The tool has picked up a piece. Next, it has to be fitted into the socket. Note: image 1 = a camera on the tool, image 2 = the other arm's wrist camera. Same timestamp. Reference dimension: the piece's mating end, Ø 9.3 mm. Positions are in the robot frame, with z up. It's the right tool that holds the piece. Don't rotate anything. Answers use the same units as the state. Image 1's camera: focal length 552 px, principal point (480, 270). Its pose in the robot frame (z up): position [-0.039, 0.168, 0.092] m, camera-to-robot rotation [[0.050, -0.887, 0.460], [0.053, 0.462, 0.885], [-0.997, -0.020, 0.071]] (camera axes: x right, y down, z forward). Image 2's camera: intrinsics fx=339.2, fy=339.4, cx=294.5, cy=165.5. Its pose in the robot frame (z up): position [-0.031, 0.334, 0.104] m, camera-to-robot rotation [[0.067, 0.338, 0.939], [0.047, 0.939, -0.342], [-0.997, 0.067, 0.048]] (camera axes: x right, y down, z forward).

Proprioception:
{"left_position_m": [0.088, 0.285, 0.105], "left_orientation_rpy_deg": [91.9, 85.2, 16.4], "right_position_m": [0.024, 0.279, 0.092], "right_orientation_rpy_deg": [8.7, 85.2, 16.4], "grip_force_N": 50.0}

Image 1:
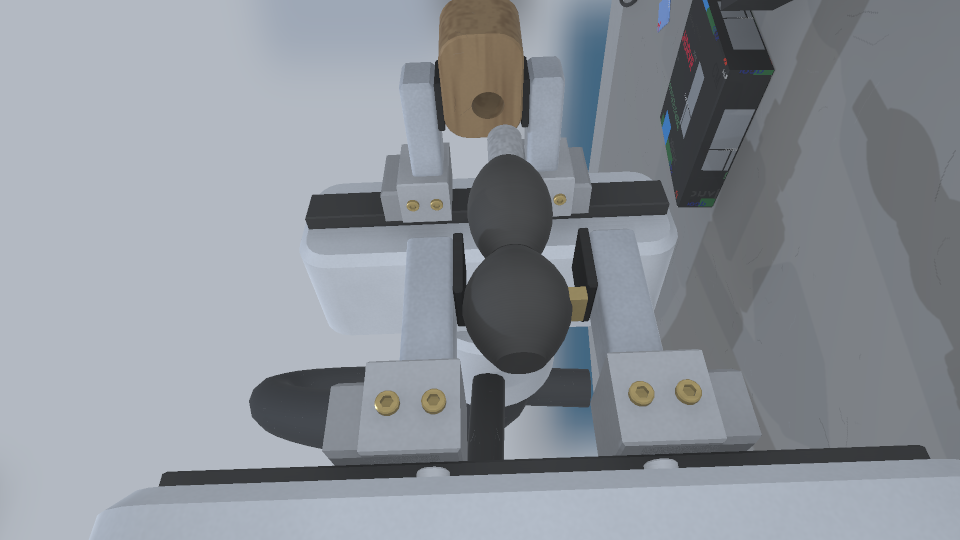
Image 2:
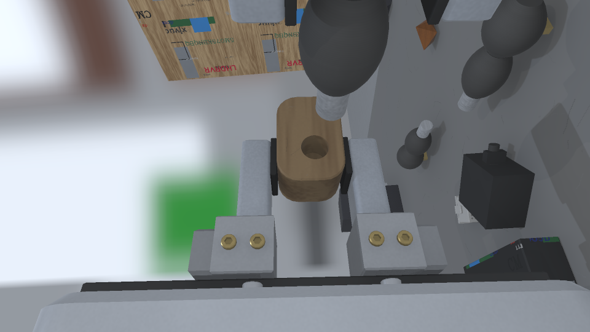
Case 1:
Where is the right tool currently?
[0.024, 0.279, 0.092]

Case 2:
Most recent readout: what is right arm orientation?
[8.7, 85.2, 16.4]
